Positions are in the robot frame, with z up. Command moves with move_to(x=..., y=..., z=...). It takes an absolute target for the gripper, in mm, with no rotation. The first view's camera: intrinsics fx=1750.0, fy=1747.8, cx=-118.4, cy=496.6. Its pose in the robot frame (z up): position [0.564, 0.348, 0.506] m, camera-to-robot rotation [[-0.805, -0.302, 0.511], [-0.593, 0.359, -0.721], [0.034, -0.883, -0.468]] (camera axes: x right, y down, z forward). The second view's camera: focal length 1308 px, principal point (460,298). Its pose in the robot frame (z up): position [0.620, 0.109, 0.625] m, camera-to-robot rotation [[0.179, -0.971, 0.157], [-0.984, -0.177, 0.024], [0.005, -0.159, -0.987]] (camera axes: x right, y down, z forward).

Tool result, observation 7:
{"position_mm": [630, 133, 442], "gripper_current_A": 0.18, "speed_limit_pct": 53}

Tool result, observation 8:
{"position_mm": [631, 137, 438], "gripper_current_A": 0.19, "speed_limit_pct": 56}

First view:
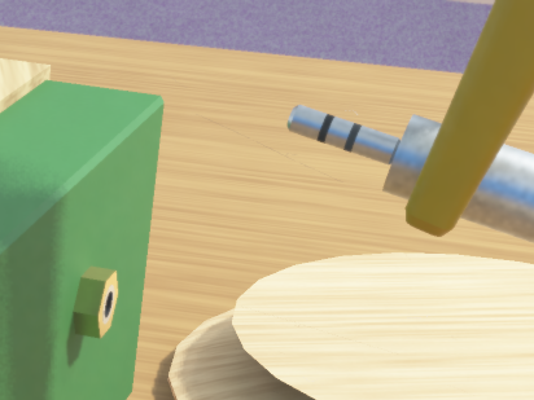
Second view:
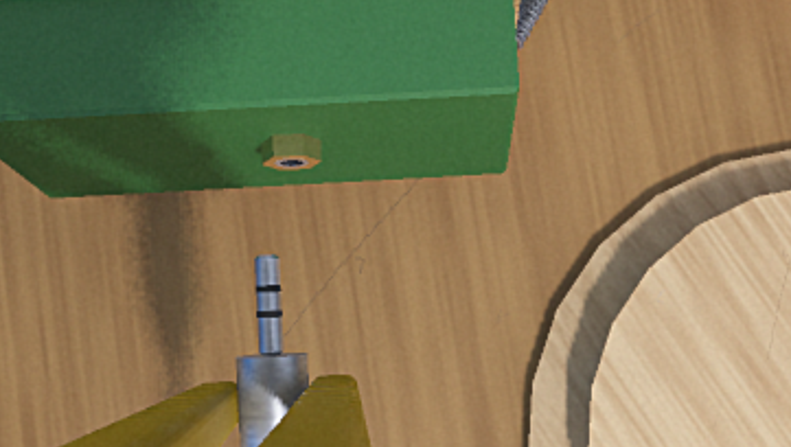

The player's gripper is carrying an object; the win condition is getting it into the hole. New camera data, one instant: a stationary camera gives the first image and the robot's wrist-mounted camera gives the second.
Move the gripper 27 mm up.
move_to(x=631, y=137, z=465)
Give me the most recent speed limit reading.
56%
